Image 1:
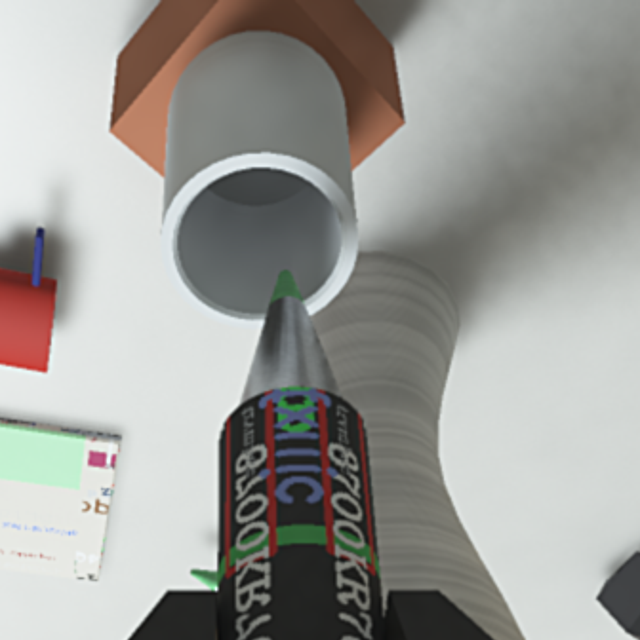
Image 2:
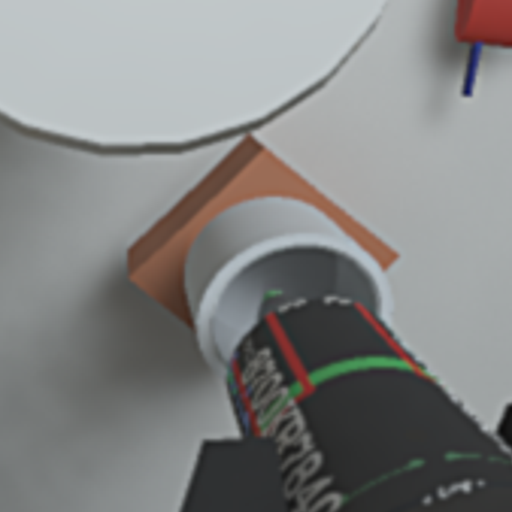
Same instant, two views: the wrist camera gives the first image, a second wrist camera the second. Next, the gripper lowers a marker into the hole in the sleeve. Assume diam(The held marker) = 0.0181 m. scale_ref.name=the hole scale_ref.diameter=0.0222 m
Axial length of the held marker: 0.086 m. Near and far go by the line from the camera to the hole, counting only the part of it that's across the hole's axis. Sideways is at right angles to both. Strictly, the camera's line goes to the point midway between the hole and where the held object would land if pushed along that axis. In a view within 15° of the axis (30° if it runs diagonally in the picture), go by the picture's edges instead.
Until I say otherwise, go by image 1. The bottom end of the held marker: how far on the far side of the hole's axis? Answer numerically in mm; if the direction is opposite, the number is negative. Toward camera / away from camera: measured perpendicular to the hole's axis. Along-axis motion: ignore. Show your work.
Image 1: leading end at [285, 275], hole at [259, 249]
Image 2: leading end at [270, 296], hole at [296, 320]
Let g be the gap along the axis, d the offset away from image 1's camera, and s the offset to the right in image 1
s ≈ 3.4 mm
In image 1 it looks 3.4 mm out along the axis: 0.59 g + 0.81 d - 0.02 s = 3.4
In image 2 it looks -4.8 mm out along the axis: 0.36 g - 0.85 d - 0.38 s = -4.8
Solving: g = 0.1 mm, d = 4.2 mm
Answer: 4.2
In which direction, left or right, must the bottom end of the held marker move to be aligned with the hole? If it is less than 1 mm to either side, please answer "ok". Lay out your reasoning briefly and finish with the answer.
Leading end at [285, 275], hole at [259, 249]
Gap along the axis ≈ 0.1 mm
Pushed straight in, it lands at [285, 274]
Its miss has a component of 25.1 px right
Scale that way ≈ 7.37 px/mm
Offset = 25.1 / 7.37 = 3.4 mm
Answer: left
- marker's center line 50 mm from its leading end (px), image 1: [298, 569]
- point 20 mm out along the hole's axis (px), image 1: [261, 353]
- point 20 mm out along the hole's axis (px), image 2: [326, 367]
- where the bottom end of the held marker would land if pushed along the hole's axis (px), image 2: [270, 296]
